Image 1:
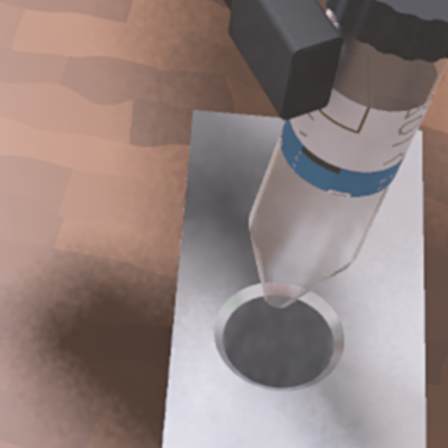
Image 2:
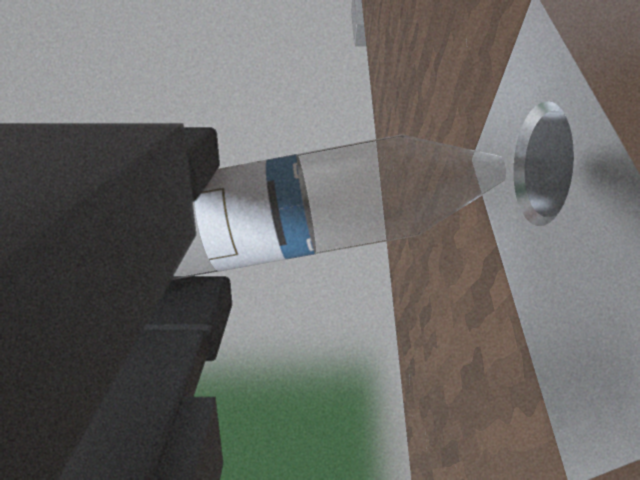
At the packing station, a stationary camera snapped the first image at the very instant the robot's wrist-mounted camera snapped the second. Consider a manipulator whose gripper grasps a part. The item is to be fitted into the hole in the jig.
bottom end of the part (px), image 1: (277, 297)
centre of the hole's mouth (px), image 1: (279, 335)
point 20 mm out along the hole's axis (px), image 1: (289, 281)
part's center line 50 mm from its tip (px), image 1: (348, 130)
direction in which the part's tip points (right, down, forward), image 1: [-0.21, 0.59, 0.78]
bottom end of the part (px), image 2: (501, 168)
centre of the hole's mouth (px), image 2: (539, 165)
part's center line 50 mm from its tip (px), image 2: (282, 208)
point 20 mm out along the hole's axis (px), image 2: (454, 165)
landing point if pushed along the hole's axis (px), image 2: (546, 168)
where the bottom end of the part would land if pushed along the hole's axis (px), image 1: (272, 324)

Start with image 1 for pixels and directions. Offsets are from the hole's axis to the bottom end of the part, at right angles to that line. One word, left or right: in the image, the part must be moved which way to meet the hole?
right

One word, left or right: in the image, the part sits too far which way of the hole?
left

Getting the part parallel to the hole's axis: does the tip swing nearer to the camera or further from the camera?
further

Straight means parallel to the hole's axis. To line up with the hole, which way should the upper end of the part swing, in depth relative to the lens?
Toward the lens

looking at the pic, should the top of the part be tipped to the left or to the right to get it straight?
left

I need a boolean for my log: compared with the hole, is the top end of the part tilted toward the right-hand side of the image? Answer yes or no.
yes

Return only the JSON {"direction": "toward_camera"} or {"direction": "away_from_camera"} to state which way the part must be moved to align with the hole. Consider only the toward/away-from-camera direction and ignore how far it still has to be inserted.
{"direction": "toward_camera"}

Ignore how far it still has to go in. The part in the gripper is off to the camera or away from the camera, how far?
Away from the camera, 3 mm.
